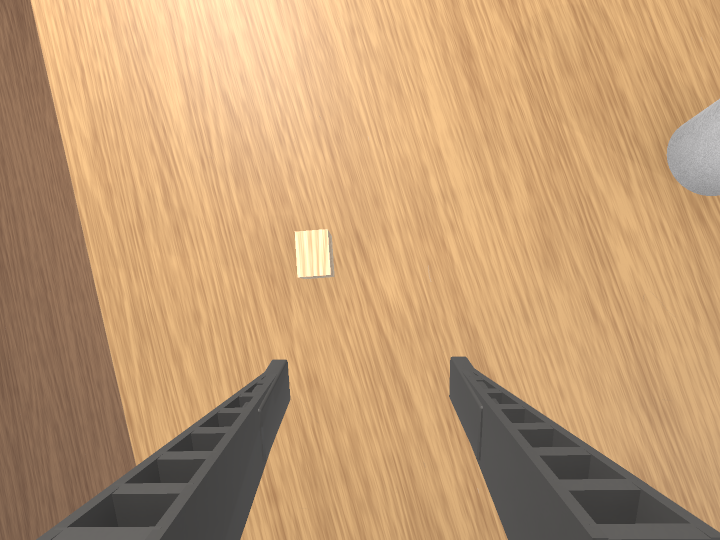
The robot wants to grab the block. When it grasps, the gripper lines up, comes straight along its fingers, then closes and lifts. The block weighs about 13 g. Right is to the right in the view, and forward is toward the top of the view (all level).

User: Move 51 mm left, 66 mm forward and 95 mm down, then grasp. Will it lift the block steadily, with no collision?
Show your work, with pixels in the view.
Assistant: Open fingertips: (255, 257) and (348, 255)
Their height above the table: 10 mm
Way in: clear.
The fingers overlap it by 20 mm from their tips.
Width at the pads: 23 mm
Once gripped, the pads press on it head-on.
Weight: about 13 g
Center of mass: (315, 255)
The pads can hold that.
Answer: Yes

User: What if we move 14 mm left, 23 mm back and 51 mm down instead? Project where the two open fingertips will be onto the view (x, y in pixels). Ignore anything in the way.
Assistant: (286, 394) and (404, 393)

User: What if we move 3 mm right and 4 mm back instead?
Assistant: (296, 388) and (457, 385)
